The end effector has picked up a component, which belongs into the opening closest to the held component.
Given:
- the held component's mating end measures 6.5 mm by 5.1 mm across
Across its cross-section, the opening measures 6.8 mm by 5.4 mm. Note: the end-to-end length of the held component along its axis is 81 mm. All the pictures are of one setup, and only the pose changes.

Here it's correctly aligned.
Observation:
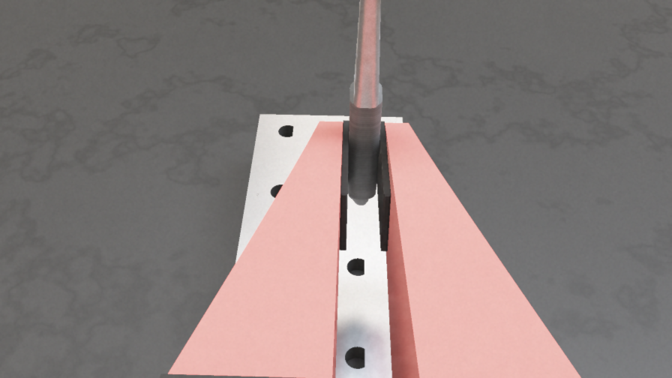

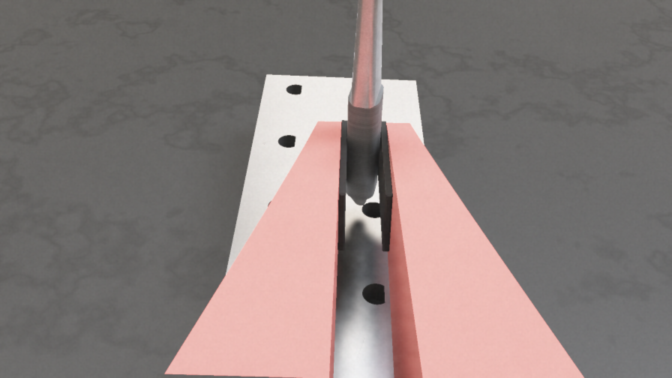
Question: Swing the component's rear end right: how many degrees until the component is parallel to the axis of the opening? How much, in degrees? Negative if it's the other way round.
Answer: 1.0
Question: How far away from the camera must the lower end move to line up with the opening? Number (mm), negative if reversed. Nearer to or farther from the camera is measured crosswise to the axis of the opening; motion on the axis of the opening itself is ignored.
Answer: 1
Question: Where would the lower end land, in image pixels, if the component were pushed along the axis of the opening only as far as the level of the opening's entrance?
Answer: (360, 211)

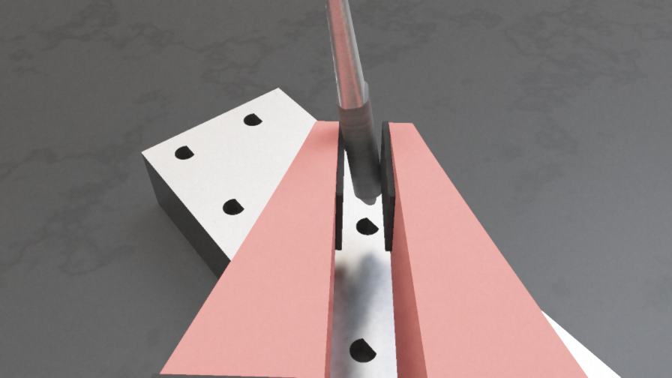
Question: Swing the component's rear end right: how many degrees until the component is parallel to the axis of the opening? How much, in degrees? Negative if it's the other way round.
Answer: 6.1
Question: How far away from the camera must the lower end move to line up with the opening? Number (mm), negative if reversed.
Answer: 1
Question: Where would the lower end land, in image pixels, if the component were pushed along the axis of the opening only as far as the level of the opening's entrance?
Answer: (371, 229)

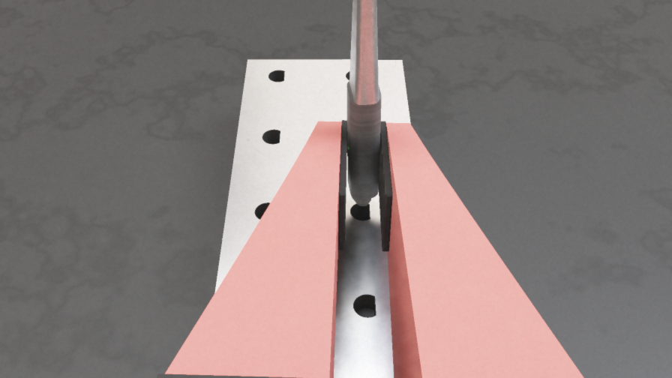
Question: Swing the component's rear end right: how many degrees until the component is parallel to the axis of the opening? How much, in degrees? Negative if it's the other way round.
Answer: 1.6
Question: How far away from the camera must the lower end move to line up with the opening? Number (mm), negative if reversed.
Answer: -1
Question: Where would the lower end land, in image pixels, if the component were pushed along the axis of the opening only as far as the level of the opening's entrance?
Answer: (362, 207)

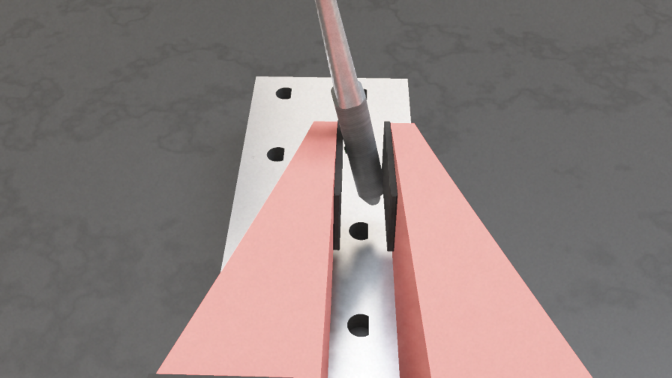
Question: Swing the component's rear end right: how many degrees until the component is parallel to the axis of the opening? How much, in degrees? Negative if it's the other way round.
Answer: 11.8
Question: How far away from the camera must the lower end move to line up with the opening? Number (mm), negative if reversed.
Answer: -3
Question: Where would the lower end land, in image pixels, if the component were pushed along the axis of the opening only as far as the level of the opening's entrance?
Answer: (372, 224)

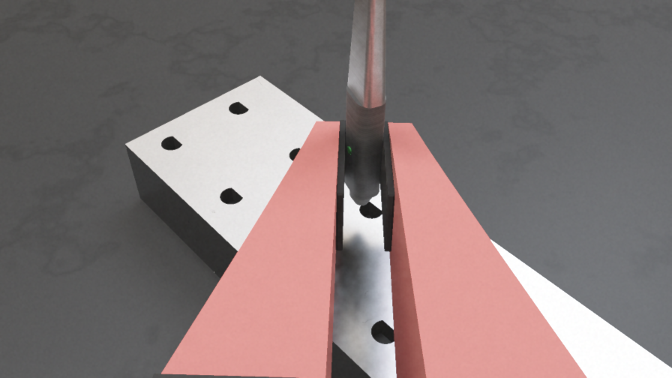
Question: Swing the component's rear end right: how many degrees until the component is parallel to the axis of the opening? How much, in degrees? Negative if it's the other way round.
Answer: 0.0
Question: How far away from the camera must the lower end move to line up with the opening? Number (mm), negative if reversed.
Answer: 4
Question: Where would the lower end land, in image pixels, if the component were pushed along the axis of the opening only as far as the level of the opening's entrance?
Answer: (360, 219)
